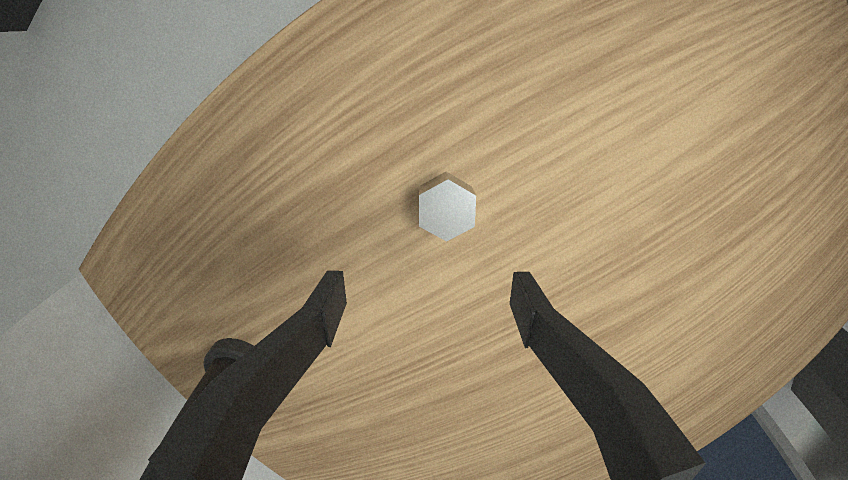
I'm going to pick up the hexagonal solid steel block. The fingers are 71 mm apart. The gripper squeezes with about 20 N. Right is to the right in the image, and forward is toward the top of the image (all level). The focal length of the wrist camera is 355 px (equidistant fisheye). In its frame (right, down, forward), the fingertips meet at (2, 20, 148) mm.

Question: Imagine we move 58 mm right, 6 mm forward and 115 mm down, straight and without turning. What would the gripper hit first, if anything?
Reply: The hexagonal solid steel block
